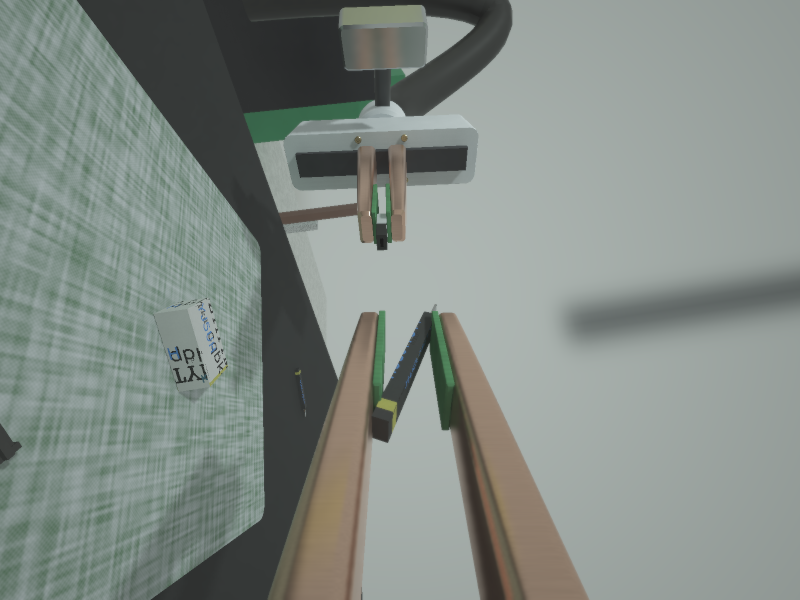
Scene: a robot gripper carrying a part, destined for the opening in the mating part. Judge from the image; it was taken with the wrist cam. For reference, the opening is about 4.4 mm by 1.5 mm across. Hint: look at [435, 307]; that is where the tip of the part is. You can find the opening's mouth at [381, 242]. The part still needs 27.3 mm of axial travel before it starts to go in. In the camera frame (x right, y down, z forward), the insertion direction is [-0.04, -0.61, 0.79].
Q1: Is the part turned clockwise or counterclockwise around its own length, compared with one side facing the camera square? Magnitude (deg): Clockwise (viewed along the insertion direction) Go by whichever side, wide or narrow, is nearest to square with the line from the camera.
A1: Can't tell exactly from this view: somewhere between 11.0 deg counterclockwise and 42.0 deg counterclockwise. I'd look again from closer, or from another side.
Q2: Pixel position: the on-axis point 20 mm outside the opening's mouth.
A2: [381, 266]
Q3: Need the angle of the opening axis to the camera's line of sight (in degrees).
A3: 28.2
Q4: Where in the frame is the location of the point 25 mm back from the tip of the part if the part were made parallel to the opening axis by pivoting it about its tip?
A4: [444, 353]
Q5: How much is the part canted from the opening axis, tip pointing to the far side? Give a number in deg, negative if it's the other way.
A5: 9.3
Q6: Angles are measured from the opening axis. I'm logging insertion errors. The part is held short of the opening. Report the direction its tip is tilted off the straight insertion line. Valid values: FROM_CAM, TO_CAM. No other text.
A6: FROM_CAM
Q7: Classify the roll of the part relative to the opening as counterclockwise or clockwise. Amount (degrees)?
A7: Unclear from this view: probably between 21.0 deg clockwise and 9.0 deg counterclockwise. A closer look or another angle would help.
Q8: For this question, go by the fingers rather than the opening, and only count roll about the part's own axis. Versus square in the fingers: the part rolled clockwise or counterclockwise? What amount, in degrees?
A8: Unclear from this view: probably between 24.0 deg clockwise and 6.0 deg counterclockwise. A closer look or another angle would help.
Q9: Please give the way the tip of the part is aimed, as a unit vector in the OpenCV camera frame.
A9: [0.32, -0.48, 0.82]
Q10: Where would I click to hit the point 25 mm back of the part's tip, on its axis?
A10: [418, 344]
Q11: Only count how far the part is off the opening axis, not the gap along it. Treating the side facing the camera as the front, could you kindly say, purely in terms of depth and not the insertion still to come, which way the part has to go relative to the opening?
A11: Toward the front
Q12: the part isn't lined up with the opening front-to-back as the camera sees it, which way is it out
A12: back, away from the camera
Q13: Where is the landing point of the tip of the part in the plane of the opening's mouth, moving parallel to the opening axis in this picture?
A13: [428, 271]
